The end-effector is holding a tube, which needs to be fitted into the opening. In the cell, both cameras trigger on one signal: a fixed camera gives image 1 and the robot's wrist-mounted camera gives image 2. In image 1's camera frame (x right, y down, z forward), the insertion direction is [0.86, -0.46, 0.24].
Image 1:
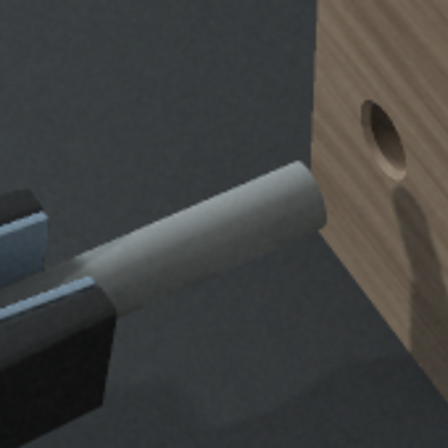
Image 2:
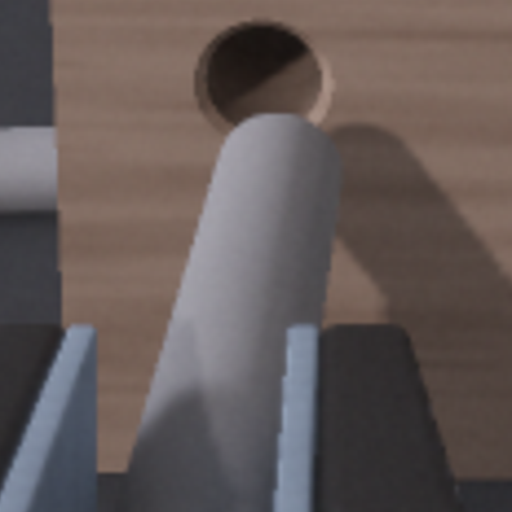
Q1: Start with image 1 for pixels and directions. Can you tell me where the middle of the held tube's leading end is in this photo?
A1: (309, 194)

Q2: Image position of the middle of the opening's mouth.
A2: (383, 140)

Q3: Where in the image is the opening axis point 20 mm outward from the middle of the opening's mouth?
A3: (273, 192)

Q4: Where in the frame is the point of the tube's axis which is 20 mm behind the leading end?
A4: (195, 244)

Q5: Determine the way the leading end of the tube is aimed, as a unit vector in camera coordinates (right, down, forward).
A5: [0.88, -0.42, 0.23]

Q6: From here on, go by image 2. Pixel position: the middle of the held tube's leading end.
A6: (280, 170)

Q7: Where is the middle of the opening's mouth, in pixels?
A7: (263, 84)

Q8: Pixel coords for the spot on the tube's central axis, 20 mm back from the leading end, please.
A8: (251, 302)

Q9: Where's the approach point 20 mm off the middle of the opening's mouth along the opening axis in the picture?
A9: (245, 189)

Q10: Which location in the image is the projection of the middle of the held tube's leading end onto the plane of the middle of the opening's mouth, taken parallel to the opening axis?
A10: (290, 93)

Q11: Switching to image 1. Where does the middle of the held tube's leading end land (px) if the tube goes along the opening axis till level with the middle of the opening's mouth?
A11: (391, 155)

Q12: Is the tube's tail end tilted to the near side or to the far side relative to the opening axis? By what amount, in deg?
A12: 1° to the far side

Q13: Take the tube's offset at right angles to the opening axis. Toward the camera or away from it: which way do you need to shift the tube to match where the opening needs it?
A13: Away

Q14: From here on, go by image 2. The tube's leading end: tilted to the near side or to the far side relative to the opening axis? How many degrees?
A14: 0°
